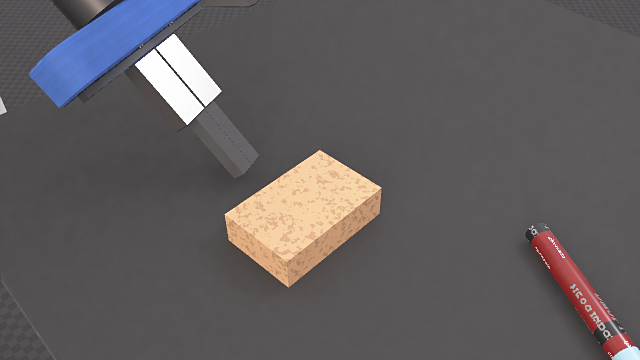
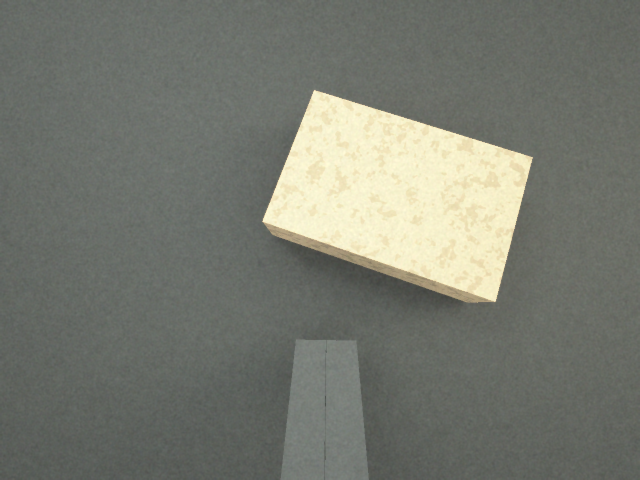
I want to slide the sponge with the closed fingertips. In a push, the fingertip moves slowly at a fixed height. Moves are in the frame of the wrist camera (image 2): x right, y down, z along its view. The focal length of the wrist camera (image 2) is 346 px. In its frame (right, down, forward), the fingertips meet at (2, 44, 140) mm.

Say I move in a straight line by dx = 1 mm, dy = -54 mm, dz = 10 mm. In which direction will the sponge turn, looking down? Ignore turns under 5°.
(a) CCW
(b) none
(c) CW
c
